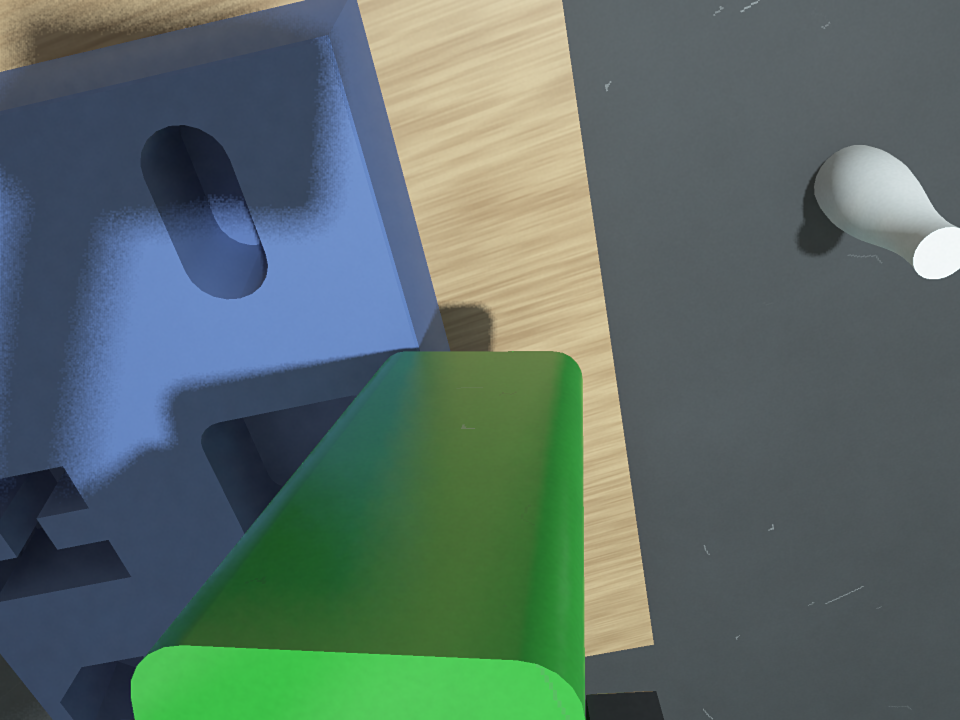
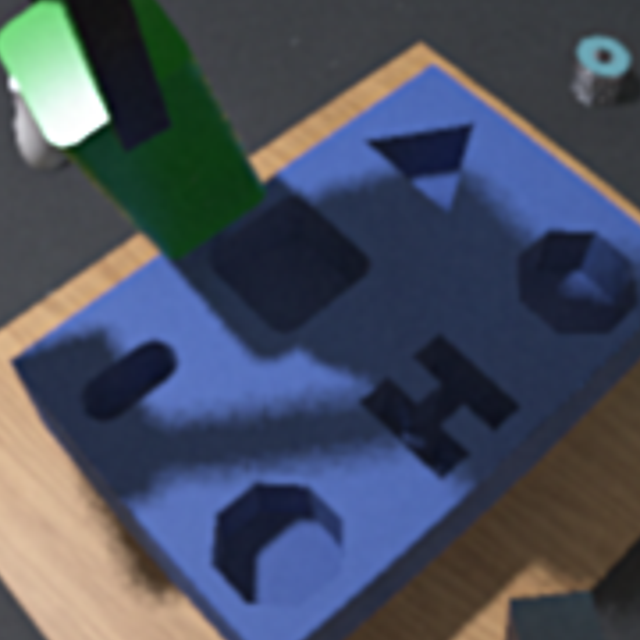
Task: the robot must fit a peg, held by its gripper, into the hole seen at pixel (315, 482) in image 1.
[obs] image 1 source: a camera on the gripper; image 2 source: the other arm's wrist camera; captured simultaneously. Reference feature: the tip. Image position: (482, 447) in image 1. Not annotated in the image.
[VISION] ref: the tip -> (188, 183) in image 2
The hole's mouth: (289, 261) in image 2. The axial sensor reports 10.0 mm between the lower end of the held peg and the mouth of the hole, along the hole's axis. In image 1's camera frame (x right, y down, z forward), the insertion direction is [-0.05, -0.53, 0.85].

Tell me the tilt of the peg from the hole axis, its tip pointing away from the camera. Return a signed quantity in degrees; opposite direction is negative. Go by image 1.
15
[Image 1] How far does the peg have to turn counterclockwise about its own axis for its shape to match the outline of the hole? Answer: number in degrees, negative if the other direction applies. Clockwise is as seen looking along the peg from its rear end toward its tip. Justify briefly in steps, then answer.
Across its tip, its midline runs from (384, 446) to (582, 448)
Matched to the hole, that would run from (386, 460) to (581, 433)
So it's rolled about 9° clockwise
Answer: 9
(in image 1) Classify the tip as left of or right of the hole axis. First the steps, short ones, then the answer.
Tip at (482, 447), hole at (315, 482)
Gap along the axis ≈ 10.0 mm
Pushed straight in, it lands at (479, 416)
Its miss has a component of 159.9 px right
Scale that way ≈ 4.98 px/mm
Offset = 159.9 / 4.98 = 32.1 mm
Answer: right
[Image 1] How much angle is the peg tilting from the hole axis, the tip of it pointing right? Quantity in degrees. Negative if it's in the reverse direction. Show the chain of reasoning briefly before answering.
Tip at (482, 447)
50 mm back along its center line: (438, 592)
If it were straight, that would be at (501, 674)
The difference has a component of 71.2 px left
At about 7.49 px/mm, that's 71.2 / 7.49 = 9.5 mm
Its rear end leans asin(9.5 / 50) = 11° that way, so its tip points right
Answer: 11
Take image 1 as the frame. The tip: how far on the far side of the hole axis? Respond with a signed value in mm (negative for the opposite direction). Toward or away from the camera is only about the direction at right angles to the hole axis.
-18.8
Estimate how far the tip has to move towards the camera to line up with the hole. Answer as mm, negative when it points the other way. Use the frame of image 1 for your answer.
-18.8
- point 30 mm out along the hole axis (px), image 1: (294, 593)
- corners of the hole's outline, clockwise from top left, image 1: (192, 427), (380, 389), (426, 531), (258, 562)
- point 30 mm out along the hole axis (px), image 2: (287, 202)
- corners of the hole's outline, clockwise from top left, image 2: (199, 257), (294, 189), (379, 265), (282, 340)
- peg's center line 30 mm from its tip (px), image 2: (160, 145)
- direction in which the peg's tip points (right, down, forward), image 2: [0.15, 0.33, 0.93]
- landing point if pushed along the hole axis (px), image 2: (191, 203)
